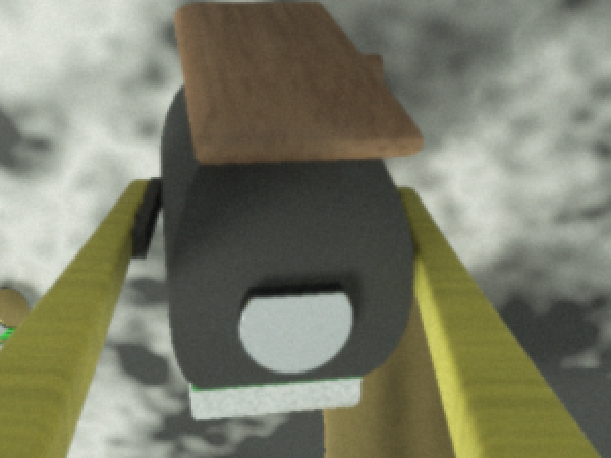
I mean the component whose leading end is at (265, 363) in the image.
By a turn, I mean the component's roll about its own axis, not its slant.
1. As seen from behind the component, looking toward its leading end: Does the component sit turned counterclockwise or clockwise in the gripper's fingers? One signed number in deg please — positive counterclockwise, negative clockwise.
+9.1
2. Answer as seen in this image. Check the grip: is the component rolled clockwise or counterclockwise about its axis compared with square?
counterclockwise
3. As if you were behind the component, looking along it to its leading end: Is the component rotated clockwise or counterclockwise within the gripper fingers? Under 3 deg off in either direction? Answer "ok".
counterclockwise
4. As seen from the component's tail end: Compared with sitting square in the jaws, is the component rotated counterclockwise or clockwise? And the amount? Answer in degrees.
9.1 deg counterclockwise
